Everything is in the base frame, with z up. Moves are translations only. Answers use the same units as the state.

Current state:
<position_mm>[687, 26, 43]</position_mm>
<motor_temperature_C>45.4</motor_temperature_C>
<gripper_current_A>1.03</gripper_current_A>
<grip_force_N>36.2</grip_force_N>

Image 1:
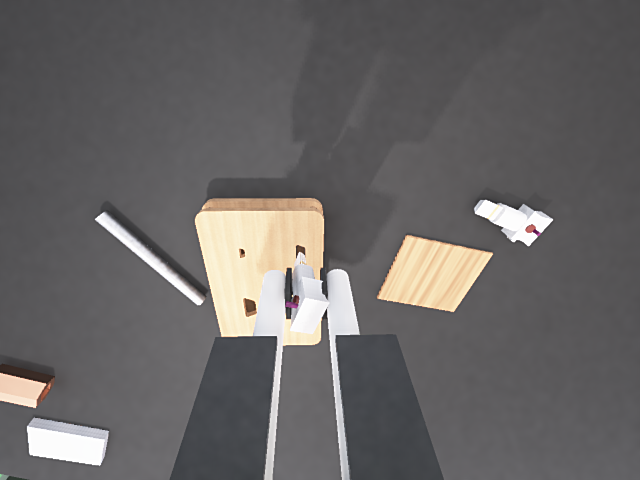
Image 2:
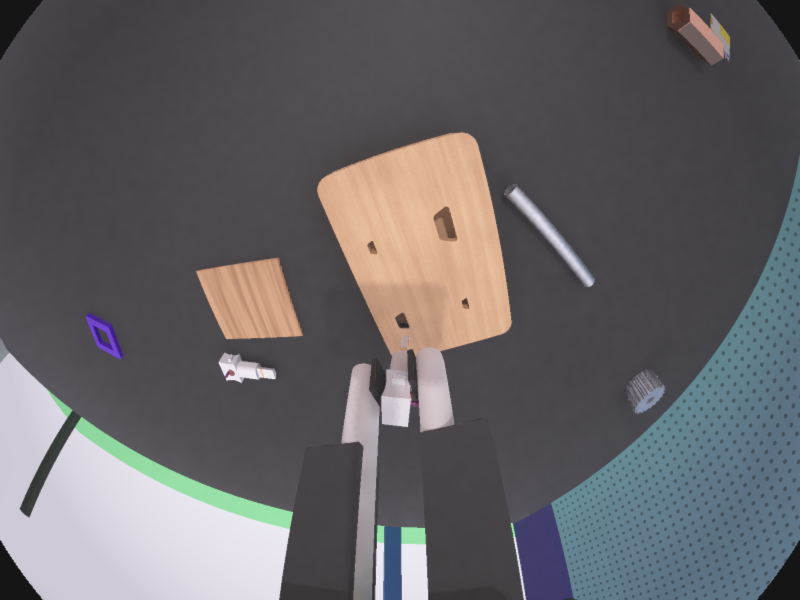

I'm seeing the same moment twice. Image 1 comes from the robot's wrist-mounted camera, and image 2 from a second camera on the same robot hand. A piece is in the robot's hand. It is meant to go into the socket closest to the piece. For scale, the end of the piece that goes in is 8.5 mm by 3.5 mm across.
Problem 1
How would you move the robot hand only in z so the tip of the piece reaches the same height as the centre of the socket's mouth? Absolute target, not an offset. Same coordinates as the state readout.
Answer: [687, 26, 32]
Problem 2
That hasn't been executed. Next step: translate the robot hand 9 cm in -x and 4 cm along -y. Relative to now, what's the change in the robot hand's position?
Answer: [-90, -40, 0]
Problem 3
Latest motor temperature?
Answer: 45.4 C
